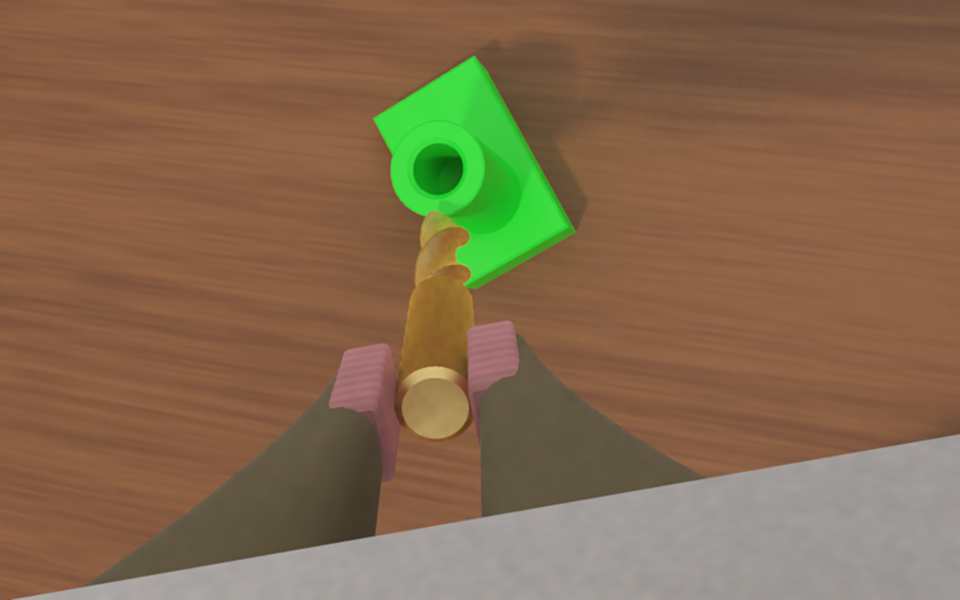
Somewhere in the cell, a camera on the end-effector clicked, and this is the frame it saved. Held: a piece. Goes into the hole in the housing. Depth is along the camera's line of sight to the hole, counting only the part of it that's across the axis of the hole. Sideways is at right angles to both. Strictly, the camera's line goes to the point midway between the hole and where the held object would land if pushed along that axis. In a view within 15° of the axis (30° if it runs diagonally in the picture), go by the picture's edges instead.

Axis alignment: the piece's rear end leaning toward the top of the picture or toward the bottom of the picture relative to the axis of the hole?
Down
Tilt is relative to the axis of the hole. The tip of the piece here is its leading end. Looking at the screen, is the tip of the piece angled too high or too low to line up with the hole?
Too high
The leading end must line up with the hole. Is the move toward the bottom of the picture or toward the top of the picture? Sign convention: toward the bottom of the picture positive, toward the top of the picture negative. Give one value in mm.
-10.9
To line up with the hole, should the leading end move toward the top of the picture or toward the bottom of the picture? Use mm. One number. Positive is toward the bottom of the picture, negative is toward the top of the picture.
-10.9
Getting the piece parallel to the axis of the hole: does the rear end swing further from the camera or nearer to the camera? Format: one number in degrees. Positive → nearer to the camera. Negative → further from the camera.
-21
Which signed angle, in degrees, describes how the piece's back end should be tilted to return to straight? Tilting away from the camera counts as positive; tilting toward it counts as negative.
+21°
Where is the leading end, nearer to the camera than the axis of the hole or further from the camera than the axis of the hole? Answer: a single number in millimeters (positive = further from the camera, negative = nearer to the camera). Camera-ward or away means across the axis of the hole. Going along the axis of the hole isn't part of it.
-8.4
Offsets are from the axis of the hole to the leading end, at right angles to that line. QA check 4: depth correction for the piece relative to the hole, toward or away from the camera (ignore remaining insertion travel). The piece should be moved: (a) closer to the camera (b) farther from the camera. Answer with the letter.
b
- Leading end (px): x=445, y=228
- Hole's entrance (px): x=436, y=168
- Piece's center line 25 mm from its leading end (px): x=443, y=262
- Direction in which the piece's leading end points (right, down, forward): [-0.02, -0.32, 0.95]
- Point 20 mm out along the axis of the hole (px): x=409, y=152
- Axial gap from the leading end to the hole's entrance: 3.2 mm
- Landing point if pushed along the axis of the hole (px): x=449, y=230
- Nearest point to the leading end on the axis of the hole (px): x=432, y=165
